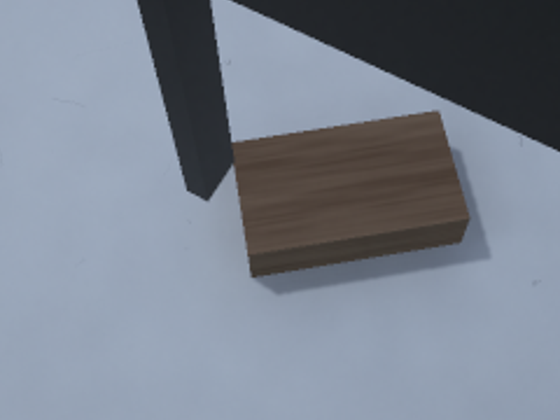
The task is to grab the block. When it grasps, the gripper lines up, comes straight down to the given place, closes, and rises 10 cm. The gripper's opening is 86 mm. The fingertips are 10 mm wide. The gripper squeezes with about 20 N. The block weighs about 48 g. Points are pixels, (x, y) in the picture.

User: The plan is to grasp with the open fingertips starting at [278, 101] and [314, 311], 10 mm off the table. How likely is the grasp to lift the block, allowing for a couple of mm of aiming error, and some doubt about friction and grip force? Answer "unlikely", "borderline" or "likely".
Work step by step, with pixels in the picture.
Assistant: Way in: clear.
The fingers overlap it by 13 mm from their tips.
Width at the pads: 44 mm
Once gripped, the pads press on it head-on.
Weight: about 48 g
Center of mass: [346, 193], 19 mm horizontally from the middle of where it's gripped
The pads can hold that.
Answer: likely
